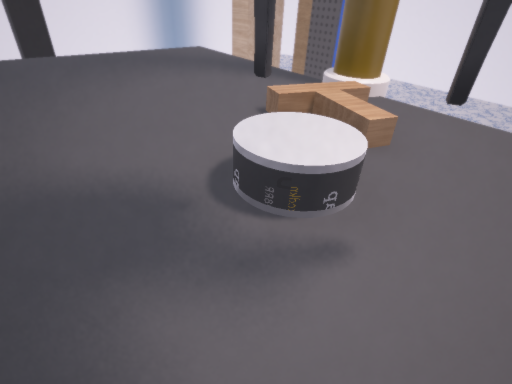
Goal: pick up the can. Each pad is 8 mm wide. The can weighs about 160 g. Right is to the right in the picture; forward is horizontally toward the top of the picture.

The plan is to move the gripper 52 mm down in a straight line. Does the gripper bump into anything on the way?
Yes.
